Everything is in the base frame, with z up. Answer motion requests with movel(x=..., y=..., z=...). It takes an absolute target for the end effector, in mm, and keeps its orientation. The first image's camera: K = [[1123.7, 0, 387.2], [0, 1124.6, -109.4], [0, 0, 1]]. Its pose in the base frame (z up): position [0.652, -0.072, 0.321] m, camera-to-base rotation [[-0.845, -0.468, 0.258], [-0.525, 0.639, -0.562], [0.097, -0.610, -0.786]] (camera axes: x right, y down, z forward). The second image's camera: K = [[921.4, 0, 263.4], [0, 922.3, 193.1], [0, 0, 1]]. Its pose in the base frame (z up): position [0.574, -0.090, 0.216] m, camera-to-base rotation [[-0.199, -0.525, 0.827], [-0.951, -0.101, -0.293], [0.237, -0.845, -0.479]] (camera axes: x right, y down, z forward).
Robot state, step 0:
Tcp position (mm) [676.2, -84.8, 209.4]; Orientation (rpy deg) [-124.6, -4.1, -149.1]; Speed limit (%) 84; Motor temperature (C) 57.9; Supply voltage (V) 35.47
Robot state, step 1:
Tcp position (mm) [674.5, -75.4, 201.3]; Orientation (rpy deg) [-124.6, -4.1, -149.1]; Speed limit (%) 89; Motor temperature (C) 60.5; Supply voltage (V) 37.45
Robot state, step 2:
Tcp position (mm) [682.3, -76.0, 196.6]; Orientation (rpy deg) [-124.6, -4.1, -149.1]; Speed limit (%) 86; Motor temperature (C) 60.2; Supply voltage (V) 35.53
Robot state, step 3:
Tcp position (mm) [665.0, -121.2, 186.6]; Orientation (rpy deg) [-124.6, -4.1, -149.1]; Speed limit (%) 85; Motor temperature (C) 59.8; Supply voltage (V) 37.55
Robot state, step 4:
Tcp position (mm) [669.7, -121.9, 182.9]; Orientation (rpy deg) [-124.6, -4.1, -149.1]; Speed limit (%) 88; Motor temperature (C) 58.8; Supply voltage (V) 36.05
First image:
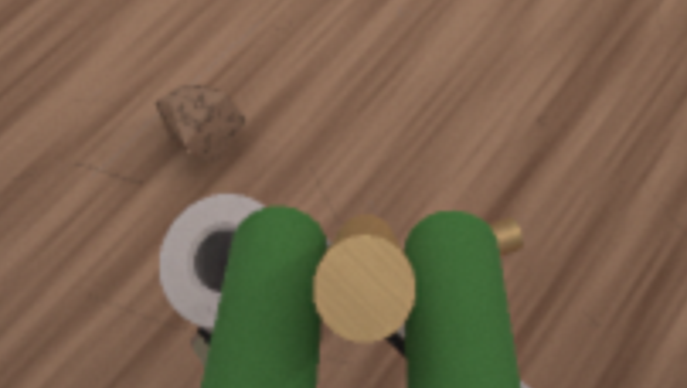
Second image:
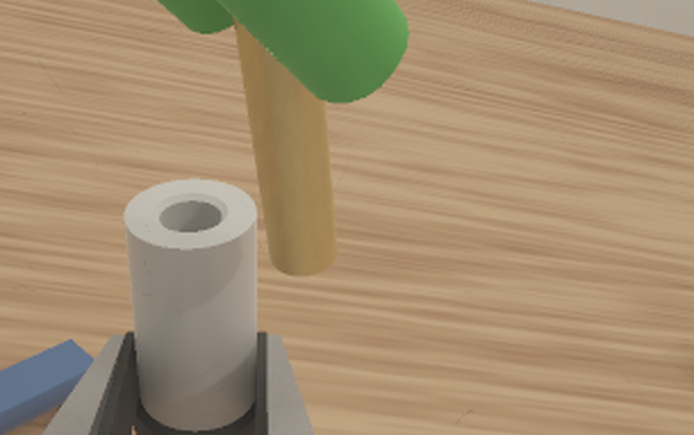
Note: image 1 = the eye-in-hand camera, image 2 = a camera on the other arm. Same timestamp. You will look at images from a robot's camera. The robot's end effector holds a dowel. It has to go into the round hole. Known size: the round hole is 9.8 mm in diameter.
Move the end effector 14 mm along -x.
movel(x=655.7, y=-121.9, z=182.9)

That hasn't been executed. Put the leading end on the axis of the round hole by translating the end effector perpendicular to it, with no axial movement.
movel(x=688.3, y=-109.0, z=179.2)

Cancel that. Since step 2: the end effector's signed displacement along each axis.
[-12.6, -45.9, -13.7]
